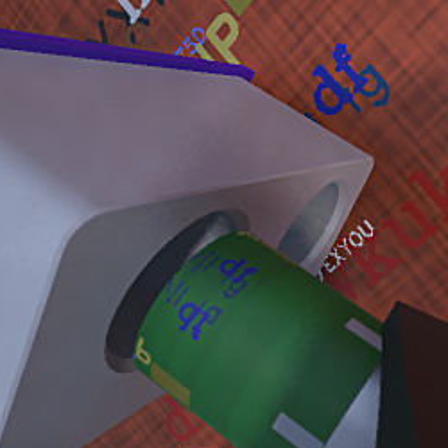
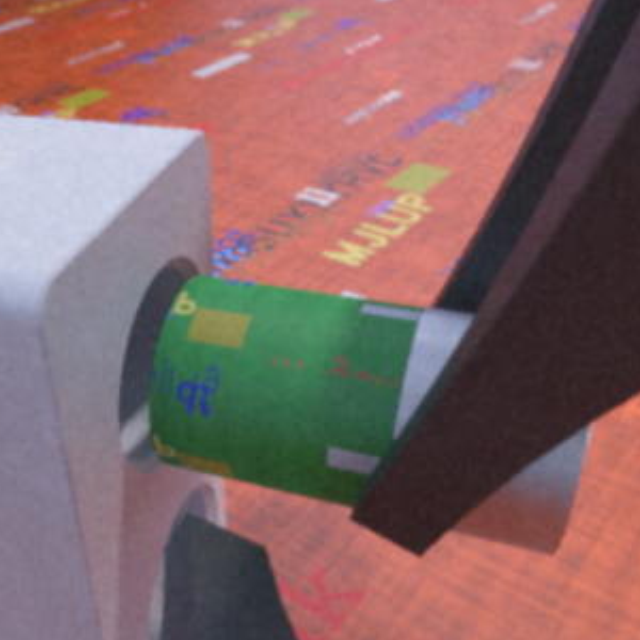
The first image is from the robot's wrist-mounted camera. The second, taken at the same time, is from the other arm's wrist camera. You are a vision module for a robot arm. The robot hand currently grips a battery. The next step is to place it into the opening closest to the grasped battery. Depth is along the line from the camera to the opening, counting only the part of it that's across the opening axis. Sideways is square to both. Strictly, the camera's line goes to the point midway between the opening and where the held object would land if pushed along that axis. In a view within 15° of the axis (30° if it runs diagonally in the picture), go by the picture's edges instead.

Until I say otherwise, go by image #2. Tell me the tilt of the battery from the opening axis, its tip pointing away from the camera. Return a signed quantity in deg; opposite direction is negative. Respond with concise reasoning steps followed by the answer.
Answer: If it were straight, the battery would be seen about 70° from end-on
It's seen about 70° from end-on
Its back end leans 70 - 70 = 0°
Final answer: 0
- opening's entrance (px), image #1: (185, 290)
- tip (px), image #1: (199, 300)
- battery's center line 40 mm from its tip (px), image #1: (366, 422)
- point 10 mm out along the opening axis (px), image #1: (224, 318)
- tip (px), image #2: (186, 370)
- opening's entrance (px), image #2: (167, 366)
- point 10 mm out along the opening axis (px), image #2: (222, 376)
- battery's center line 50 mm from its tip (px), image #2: (494, 428)
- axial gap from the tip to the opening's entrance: 3.5 mm
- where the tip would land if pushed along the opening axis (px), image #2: (167, 366)
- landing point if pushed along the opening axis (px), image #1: (186, 290)
